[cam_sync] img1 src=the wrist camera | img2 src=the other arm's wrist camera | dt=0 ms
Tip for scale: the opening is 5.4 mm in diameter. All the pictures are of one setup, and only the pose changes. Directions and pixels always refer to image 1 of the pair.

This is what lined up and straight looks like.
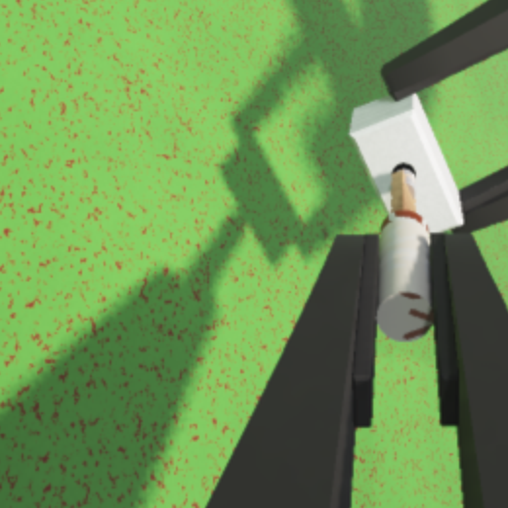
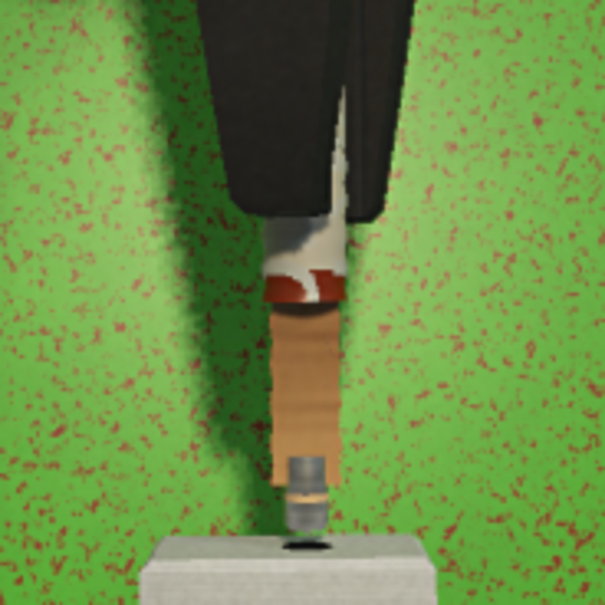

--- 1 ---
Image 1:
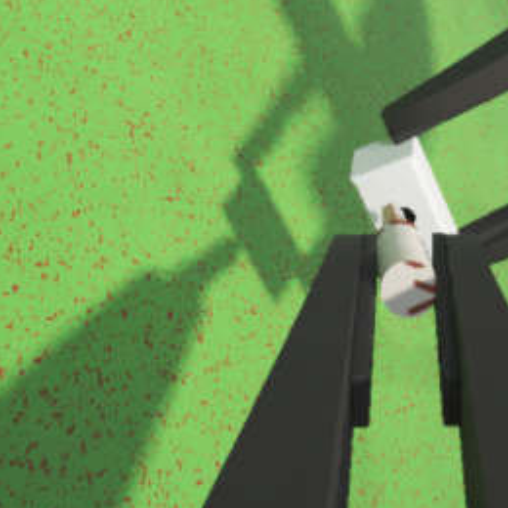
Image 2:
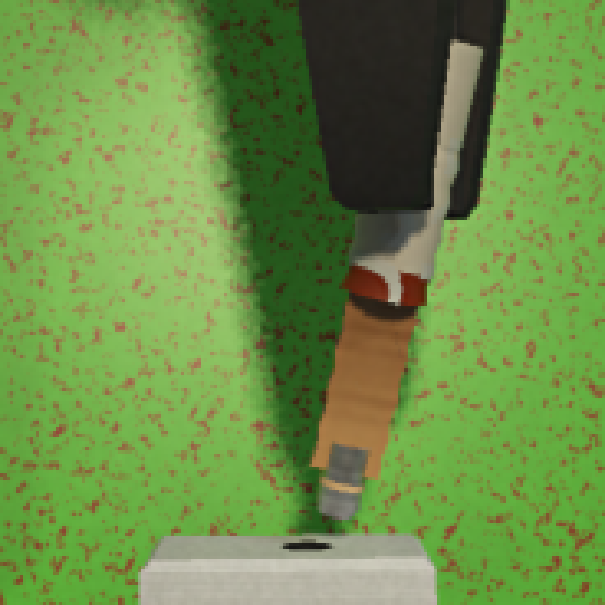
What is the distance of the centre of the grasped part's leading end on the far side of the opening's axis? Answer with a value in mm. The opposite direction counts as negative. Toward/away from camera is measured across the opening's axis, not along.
-2.2
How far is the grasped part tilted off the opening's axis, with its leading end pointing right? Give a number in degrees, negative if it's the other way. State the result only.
-3

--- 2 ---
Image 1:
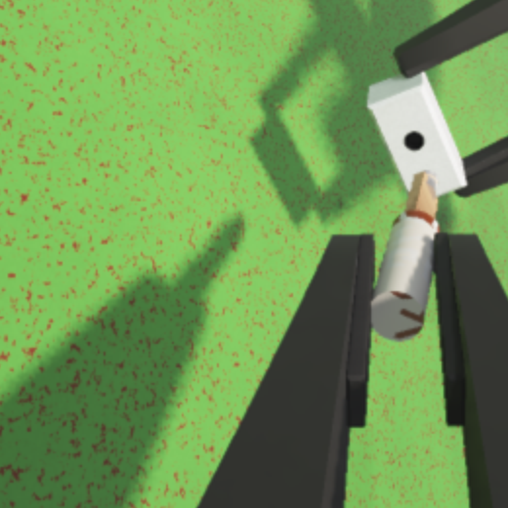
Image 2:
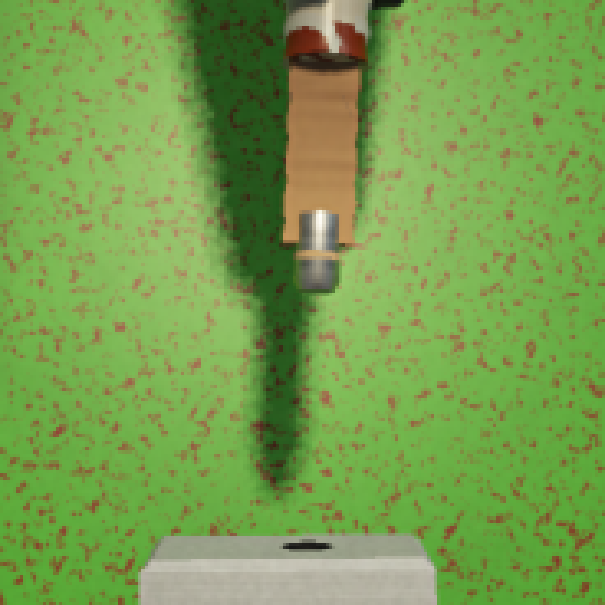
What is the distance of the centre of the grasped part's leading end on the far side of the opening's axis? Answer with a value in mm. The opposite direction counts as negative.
-2.0
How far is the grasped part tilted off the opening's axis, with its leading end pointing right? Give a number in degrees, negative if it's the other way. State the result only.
8
